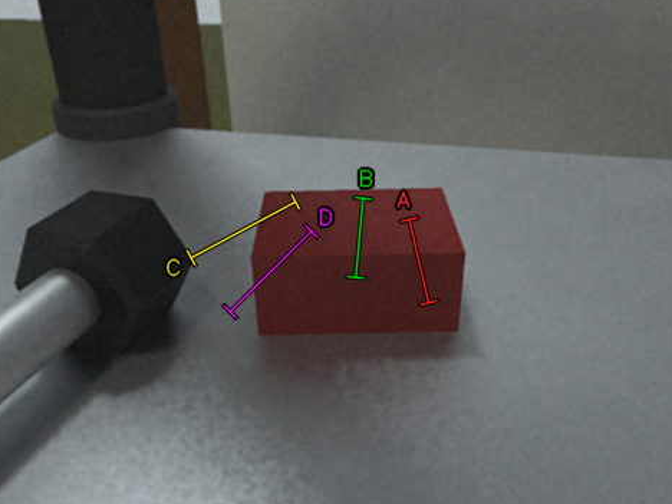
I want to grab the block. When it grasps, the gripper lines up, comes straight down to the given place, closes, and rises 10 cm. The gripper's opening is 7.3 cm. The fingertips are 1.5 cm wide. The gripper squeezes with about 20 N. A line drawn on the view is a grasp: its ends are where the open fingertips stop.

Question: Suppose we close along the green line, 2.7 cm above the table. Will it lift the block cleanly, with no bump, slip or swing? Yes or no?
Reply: Yes
